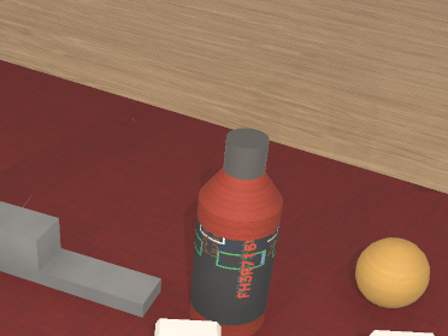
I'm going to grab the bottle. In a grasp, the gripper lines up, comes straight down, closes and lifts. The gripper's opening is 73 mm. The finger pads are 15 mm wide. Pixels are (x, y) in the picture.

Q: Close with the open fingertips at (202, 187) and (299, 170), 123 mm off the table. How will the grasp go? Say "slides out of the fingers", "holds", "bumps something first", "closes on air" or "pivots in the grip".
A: holds
